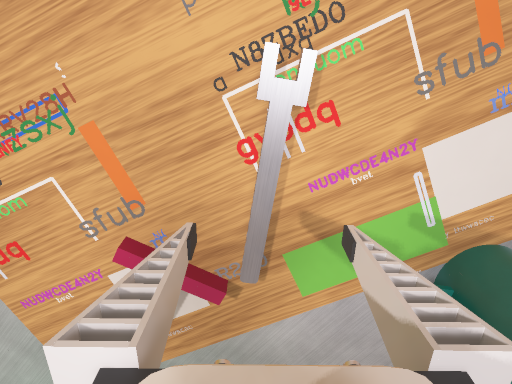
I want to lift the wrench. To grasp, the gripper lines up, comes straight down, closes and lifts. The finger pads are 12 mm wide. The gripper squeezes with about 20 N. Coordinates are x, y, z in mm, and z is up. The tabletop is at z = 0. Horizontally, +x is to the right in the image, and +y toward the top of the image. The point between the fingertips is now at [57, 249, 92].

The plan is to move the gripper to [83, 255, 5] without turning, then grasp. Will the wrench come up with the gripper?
Yes.
